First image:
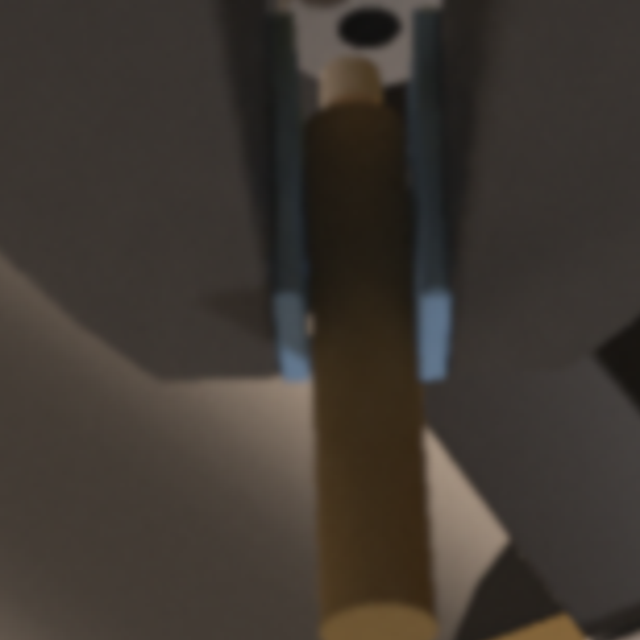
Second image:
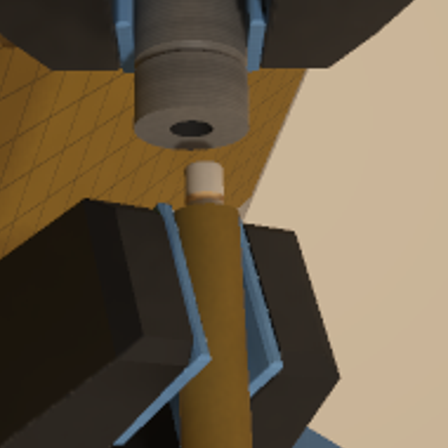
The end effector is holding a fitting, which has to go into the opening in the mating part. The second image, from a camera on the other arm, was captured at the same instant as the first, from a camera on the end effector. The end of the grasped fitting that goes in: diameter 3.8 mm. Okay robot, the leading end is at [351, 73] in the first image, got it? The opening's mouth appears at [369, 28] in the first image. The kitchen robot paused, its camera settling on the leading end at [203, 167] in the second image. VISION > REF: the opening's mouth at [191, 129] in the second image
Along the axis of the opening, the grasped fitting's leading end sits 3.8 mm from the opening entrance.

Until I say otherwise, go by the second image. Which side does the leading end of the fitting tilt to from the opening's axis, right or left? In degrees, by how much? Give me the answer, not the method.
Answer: 2° left

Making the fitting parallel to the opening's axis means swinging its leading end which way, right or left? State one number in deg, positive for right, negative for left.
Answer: 2

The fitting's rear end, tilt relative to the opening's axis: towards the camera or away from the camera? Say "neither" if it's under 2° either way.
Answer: neither
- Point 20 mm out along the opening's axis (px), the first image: [392, 277]
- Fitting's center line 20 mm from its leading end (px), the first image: [364, 331]
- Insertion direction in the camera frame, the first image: [-0.08, -0.84, 0.53]
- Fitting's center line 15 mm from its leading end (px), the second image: [210, 314]
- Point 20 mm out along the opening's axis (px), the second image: [194, 324]
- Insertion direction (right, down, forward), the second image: [-0.01, -0.92, 0.39]
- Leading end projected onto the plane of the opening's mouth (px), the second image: [202, 132]
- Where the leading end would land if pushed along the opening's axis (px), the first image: [347, 28]

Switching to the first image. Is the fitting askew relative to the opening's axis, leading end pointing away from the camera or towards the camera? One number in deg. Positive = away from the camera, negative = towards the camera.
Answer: -1
